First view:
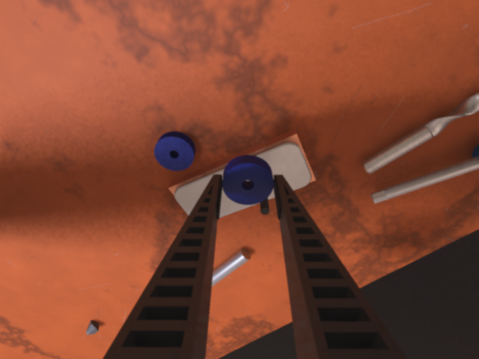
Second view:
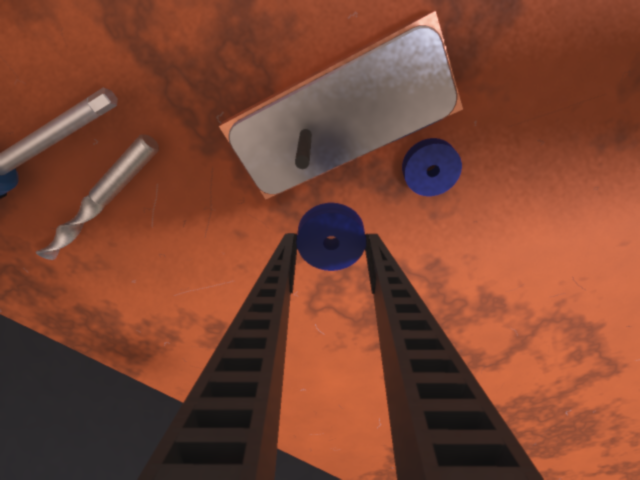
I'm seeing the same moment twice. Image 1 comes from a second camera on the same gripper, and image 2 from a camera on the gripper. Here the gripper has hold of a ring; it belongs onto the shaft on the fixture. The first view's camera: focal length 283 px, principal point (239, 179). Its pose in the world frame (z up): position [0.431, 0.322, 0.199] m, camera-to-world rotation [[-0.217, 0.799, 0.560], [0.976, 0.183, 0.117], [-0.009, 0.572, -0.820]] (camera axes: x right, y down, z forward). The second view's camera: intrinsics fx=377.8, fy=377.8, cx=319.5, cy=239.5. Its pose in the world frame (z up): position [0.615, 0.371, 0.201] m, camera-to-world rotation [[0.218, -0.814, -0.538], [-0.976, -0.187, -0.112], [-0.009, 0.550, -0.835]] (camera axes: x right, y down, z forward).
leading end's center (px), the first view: (247, 176)
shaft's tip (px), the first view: (265, 211)
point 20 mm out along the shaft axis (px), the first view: (267, 232)
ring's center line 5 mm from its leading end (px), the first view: (247, 180)
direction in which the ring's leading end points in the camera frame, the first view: [0.01, -0.57, 0.82]
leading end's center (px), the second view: (331, 231)
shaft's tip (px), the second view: (302, 162)
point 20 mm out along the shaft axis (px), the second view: (299, 182)
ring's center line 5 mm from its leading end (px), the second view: (331, 237)
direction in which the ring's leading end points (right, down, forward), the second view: [0.01, -0.55, 0.84]
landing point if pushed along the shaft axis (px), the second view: (330, 227)
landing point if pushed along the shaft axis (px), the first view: (247, 172)
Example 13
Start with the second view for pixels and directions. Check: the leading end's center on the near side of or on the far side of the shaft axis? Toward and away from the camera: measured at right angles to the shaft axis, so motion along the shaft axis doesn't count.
far side
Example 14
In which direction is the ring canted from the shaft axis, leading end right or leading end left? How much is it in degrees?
0.0°
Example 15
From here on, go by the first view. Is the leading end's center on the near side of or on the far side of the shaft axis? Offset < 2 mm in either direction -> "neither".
near side
